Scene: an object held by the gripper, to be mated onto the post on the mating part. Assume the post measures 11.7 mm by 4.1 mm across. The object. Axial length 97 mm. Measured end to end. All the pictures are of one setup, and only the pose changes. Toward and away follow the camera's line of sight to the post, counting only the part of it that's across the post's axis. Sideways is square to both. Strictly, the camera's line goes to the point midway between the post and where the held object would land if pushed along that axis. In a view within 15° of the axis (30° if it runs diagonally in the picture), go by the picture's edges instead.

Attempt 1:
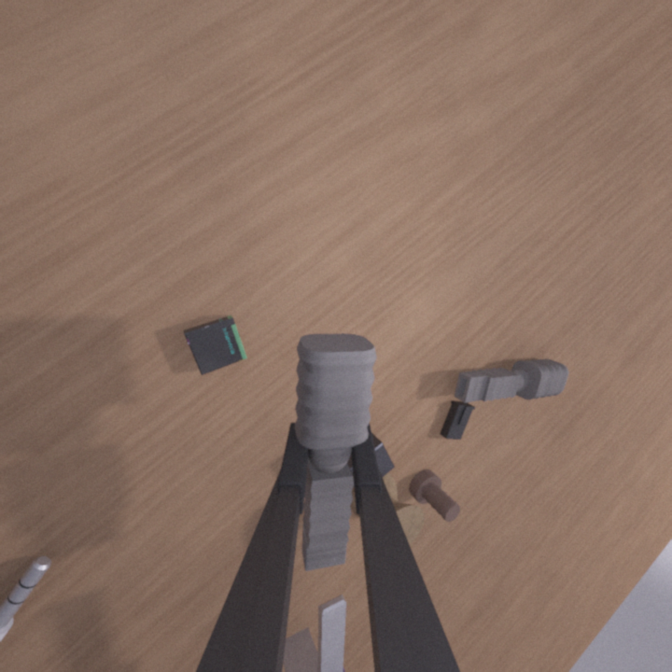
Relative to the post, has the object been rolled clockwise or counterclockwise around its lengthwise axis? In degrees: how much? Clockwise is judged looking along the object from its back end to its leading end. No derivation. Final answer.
12 degrees clockwise

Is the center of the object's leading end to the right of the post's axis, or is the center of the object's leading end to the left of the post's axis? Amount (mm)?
4.5 mm left

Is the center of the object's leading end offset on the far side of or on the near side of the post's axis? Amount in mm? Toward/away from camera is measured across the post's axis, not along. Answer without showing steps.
3.5 mm to the far side

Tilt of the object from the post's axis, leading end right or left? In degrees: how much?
2 degrees left

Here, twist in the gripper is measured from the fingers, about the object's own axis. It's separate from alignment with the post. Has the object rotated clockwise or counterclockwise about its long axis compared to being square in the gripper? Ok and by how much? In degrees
13 degrees counterclockwise

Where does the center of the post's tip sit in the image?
[332, 602]

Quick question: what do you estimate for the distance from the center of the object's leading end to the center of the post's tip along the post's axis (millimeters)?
21.9

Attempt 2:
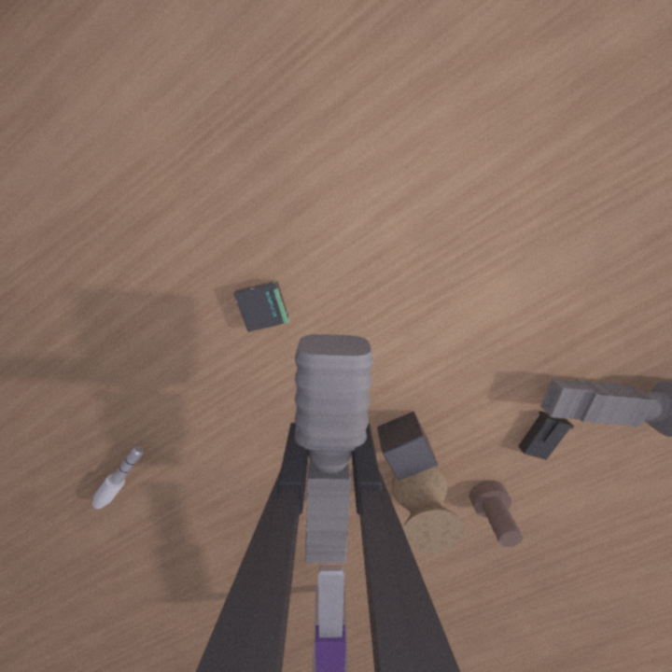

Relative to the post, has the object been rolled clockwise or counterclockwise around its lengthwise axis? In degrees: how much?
0 degrees

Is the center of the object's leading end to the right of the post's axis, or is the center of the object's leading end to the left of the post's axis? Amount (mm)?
2.6 mm left

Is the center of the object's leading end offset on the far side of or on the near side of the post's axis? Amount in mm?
1.2 mm to the near side

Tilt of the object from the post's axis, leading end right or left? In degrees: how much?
2 degrees left

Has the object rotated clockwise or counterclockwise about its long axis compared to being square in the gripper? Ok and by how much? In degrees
0 degrees

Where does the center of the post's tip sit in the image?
[331, 568]

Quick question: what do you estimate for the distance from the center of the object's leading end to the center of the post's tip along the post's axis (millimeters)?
12.4

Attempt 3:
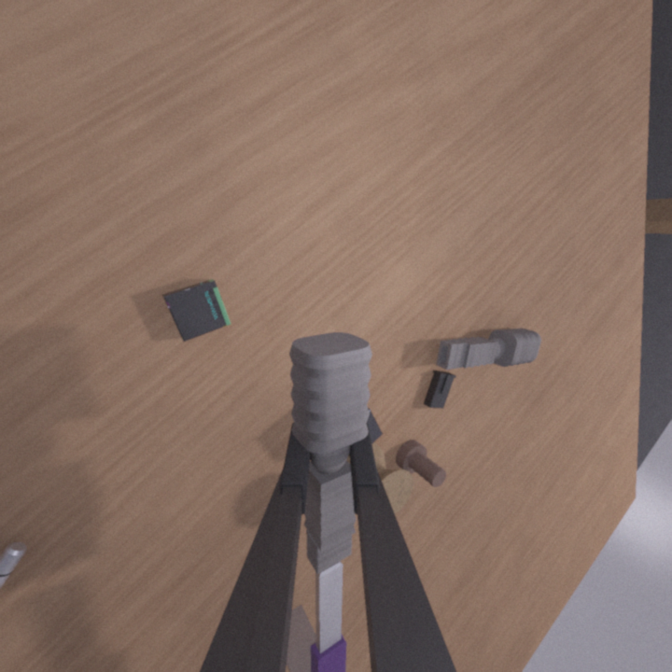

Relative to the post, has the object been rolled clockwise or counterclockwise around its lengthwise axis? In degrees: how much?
1 degree counterclockwise

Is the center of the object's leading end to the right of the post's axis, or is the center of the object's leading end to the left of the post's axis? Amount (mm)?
0.0 mm

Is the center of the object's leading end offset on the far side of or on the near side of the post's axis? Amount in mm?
0.0 mm

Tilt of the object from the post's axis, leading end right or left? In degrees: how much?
0 degrees

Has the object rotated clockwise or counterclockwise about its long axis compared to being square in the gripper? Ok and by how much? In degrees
31 degrees counterclockwise

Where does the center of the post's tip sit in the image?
[329, 565]

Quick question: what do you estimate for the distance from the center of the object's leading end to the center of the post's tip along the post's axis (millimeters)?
6.0

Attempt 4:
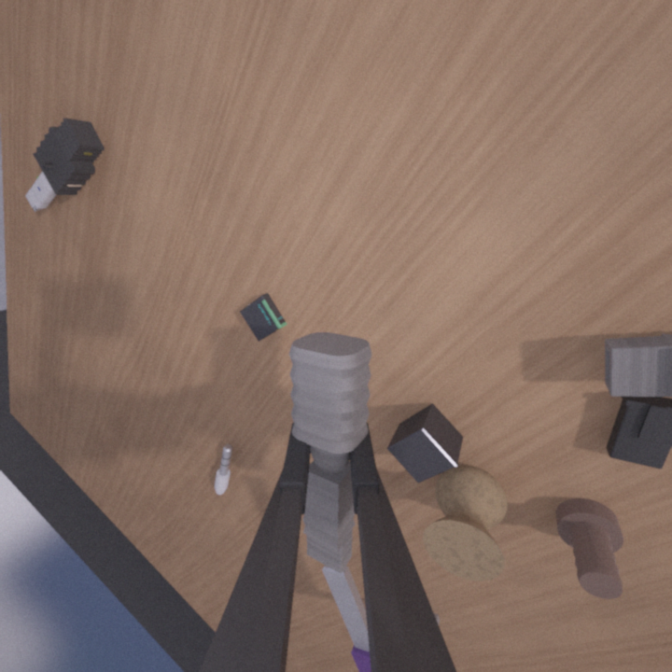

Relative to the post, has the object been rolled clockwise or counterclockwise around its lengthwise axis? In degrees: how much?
4 degrees clockwise

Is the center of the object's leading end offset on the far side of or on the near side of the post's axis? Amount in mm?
1.7 mm to the near side

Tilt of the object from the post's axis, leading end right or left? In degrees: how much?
16 degrees left

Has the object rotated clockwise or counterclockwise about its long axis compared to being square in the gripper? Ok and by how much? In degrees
31 degrees clockwise

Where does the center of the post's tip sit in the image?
[334, 566]

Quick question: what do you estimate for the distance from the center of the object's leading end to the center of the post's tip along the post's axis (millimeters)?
8.1

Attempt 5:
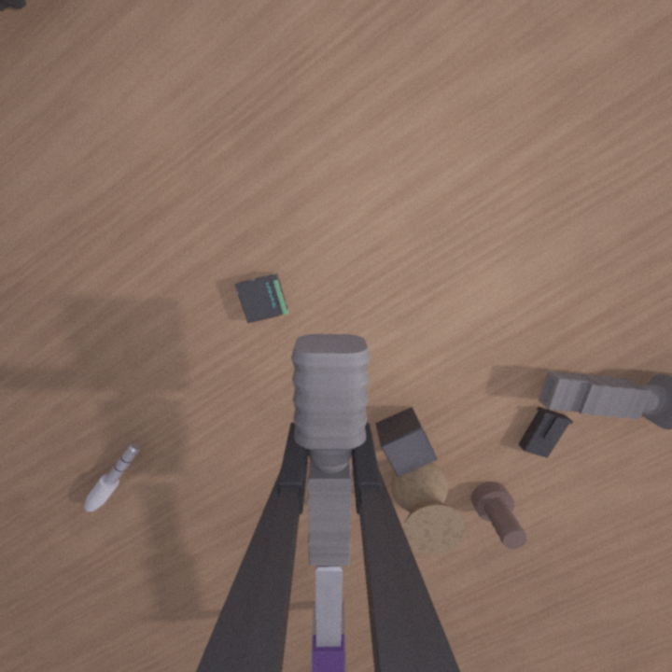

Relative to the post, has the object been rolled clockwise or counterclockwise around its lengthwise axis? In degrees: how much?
0 degrees

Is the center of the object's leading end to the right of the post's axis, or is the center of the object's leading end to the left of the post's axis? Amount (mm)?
0.0 mm

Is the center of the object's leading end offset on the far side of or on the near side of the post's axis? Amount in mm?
0.0 mm

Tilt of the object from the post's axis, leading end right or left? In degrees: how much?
0 degrees

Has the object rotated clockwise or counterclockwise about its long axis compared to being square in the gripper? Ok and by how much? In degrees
0 degrees

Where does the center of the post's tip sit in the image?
[329, 565]

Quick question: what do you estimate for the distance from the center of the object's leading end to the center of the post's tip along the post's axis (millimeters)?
5.6

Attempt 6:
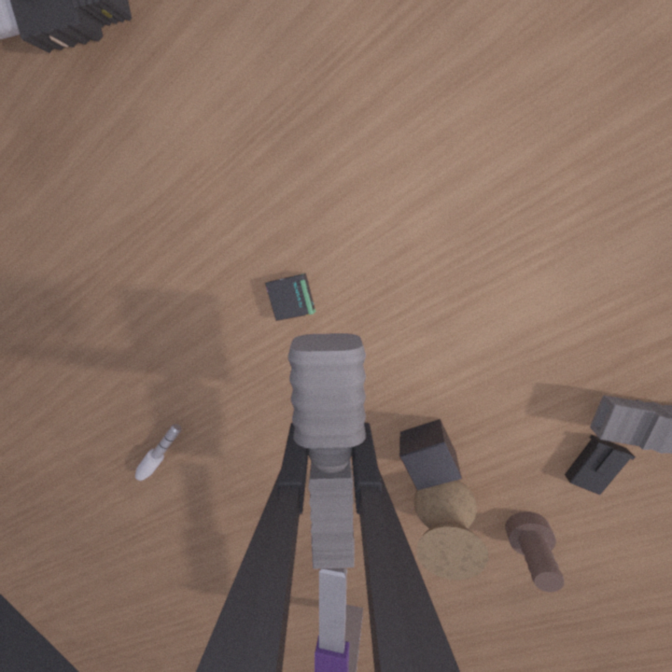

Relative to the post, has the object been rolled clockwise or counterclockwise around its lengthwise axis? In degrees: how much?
12 degrees counterclockwise

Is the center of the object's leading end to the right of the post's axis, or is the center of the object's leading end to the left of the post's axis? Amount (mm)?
0.1 mm right

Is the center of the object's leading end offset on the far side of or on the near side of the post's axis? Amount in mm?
0.2 mm to the far side

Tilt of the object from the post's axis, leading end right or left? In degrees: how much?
2 degrees right

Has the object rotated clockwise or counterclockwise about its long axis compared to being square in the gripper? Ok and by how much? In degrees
0 degrees

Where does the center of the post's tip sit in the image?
[333, 568]

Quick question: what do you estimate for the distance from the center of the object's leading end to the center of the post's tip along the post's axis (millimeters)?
6.1

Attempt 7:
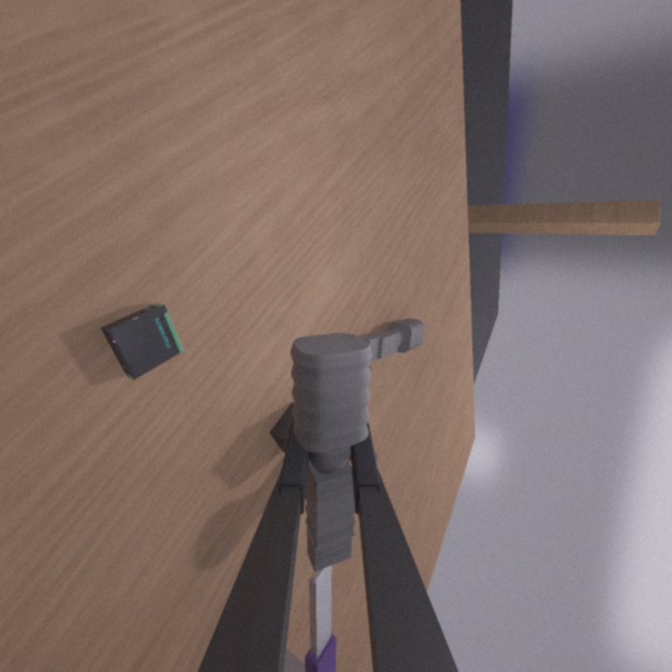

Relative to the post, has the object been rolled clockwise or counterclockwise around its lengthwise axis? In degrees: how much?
33 degrees clockwise

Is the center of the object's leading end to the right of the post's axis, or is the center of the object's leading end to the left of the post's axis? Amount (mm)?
3.9 mm right

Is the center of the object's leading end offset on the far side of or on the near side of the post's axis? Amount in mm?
2.5 mm to the near side

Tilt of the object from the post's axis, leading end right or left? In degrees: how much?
0 degrees

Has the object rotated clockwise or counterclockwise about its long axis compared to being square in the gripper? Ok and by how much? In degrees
22 degrees counterclockwise

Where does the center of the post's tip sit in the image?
[320, 569]

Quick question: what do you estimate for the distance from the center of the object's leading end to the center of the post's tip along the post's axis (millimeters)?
11.7

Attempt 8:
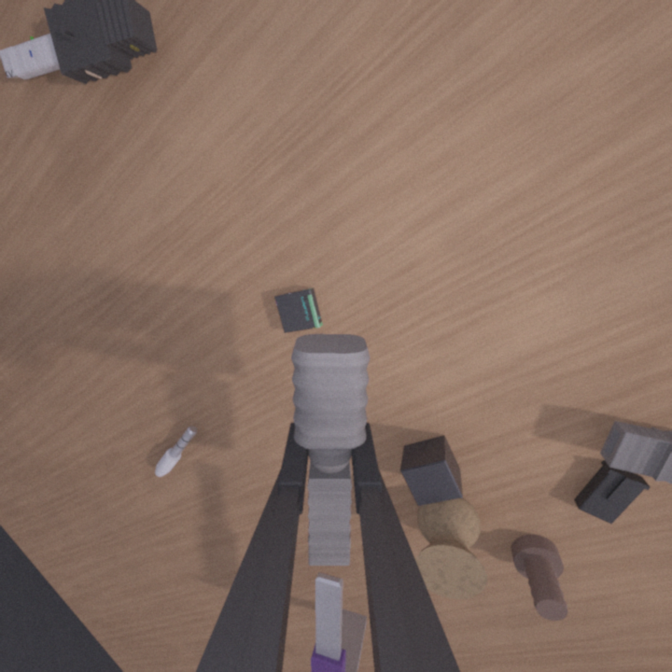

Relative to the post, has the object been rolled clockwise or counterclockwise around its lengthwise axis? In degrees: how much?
17 degrees counterclockwise

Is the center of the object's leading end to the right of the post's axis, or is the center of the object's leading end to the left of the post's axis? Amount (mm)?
0.0 mm

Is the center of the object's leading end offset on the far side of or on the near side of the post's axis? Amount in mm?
0.0 mm

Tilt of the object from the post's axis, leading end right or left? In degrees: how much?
0 degrees

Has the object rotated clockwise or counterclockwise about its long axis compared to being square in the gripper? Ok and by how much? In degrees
0 degrees

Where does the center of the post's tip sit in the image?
[329, 577]

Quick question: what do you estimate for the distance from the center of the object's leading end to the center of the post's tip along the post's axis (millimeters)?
13.3
